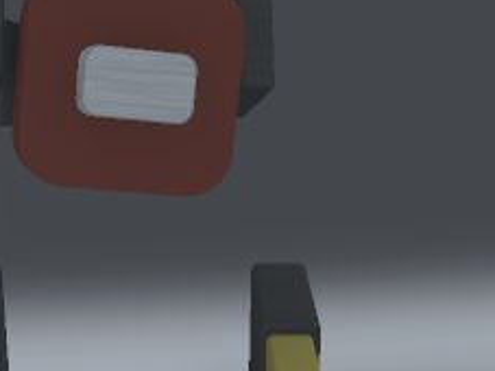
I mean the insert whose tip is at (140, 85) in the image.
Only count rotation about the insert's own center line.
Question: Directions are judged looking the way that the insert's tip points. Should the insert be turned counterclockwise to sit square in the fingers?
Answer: no
